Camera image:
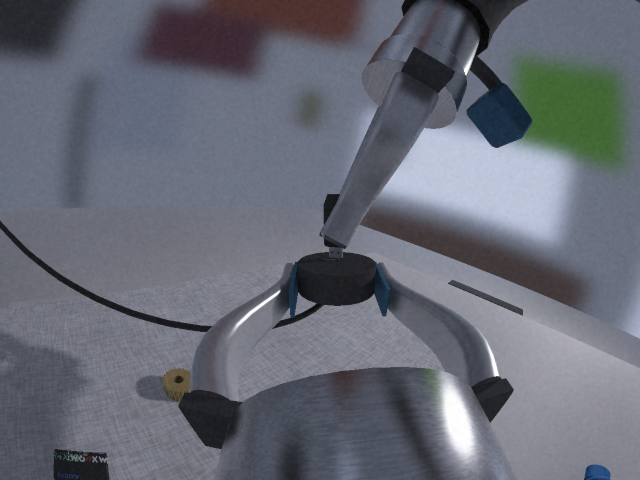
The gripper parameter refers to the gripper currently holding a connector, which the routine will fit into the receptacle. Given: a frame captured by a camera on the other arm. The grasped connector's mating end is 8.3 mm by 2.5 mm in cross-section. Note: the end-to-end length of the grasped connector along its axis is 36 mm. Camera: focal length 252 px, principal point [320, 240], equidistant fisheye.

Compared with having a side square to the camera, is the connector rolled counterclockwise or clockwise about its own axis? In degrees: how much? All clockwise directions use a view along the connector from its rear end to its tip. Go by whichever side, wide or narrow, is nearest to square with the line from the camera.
Can't tell exactly from this view: probably between 37° clockwise and 5° clockwise. I'd look again from closer, or from another side.
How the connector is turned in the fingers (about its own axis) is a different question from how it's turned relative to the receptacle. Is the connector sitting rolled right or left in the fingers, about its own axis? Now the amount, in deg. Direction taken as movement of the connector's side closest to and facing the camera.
Hard to tell from this view: somewhere between 35° left and 2° left. A closer look or another angle would help.
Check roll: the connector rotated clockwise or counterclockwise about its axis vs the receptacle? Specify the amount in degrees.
Unclear from this view: somewhere between 26° clockwise and 7° counterclockwise. I'd look again from closer, or from another side.
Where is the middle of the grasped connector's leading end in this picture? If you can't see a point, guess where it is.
[335, 257]
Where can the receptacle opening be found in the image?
[331, 259]
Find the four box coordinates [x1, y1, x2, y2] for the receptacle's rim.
[323, 258, 338, 260]
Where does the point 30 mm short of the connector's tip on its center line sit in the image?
[335, 204]
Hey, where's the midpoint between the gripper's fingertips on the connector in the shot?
[331, 241]
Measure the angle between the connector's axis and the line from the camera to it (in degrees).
73°
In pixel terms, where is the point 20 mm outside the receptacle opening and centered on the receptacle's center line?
[331, 224]
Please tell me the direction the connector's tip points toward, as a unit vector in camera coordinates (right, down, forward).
[0.02, 0.98, 0.22]
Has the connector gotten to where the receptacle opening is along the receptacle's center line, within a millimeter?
yes
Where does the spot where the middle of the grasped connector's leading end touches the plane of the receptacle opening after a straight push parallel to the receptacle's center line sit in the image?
[335, 258]
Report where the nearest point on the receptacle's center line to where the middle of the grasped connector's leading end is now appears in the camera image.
[331, 258]
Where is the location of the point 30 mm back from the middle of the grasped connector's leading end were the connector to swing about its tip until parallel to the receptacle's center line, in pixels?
[336, 204]
